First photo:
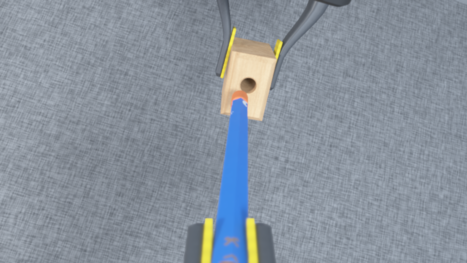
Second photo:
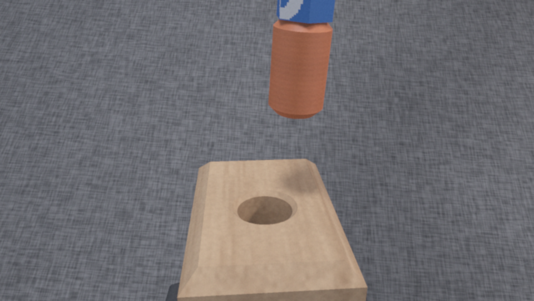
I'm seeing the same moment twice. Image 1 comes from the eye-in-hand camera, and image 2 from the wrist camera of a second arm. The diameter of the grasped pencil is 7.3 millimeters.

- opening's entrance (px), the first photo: [248, 86]
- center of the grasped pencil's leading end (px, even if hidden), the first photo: [239, 97]
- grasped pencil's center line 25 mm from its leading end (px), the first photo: [238, 116]
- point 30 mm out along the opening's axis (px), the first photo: [251, 109]
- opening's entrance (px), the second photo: [264, 206]
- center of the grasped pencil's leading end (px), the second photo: [294, 111]
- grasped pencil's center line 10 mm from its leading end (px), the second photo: [302, 35]
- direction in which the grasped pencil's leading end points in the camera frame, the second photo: [-0.06, 0.90, 0.44]
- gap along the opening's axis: 13.4 mm
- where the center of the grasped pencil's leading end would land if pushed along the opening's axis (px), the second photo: [292, 198]
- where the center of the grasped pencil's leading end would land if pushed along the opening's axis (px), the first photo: [239, 88]
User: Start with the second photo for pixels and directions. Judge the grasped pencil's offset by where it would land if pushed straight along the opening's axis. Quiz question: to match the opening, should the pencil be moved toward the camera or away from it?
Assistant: Toward it
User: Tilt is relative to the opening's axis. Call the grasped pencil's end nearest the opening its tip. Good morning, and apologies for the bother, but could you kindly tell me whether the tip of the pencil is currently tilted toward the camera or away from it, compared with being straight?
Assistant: Away
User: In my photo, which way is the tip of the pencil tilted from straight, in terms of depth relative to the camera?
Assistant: Away from the camera
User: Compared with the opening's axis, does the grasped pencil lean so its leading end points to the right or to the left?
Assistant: left
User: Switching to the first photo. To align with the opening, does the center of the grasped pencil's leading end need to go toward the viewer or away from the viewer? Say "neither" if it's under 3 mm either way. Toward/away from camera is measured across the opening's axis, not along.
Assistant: neither
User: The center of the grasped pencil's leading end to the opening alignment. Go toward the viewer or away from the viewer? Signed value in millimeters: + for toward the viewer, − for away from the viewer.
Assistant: 0.5
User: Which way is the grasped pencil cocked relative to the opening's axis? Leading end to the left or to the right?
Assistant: right
